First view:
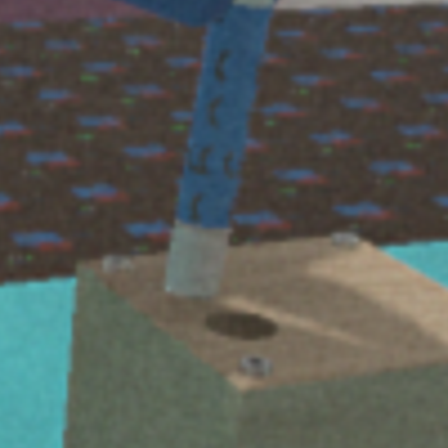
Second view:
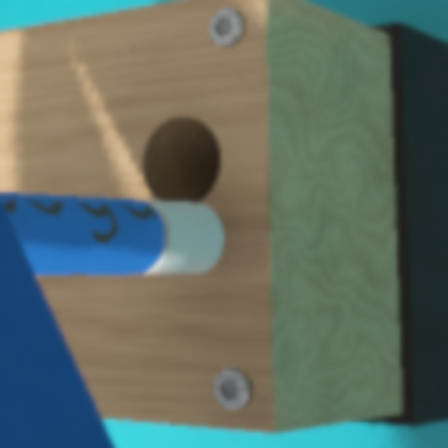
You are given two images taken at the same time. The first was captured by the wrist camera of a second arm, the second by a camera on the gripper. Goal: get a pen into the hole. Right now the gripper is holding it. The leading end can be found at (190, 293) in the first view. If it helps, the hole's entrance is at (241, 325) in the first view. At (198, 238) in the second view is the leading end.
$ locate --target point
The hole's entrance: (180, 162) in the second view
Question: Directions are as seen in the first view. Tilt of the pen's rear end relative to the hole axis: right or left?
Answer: right
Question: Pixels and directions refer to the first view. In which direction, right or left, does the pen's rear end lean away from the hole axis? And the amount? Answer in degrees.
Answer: right, 4.2°
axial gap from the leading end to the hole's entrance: 2.2 mm
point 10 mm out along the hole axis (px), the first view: (247, 270)
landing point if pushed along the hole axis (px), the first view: (189, 304)
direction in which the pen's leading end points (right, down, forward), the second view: [0.72, 0.08, 0.69]
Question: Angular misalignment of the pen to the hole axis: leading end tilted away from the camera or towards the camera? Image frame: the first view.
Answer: towards
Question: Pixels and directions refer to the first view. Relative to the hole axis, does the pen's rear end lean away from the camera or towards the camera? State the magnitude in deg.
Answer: away, 4.3°
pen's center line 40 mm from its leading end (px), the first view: (230, 69)
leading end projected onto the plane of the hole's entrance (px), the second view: (207, 238)
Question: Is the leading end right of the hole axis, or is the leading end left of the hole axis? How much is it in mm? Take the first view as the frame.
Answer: left, 9.3 mm
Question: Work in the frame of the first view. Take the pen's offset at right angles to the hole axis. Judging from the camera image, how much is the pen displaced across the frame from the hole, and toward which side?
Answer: 9.3 mm toward the left
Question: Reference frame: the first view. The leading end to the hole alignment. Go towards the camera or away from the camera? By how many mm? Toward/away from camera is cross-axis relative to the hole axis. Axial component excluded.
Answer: towards, 7.0 mm
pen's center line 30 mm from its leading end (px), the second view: (45, 234)
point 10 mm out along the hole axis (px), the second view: (141, 155)
